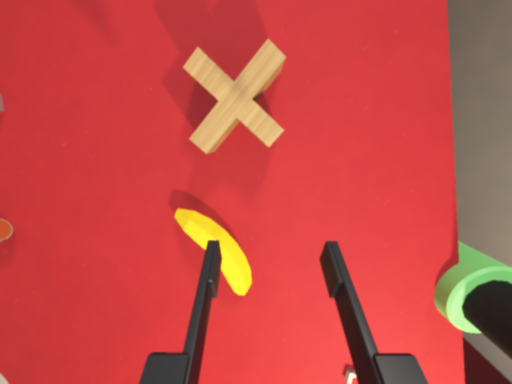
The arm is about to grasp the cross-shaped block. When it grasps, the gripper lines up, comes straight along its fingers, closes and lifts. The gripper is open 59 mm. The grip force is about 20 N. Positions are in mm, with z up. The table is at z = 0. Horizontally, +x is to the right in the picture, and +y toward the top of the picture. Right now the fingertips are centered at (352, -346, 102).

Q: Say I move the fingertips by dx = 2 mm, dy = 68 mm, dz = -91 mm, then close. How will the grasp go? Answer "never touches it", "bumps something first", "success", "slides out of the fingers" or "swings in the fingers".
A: bumps something first
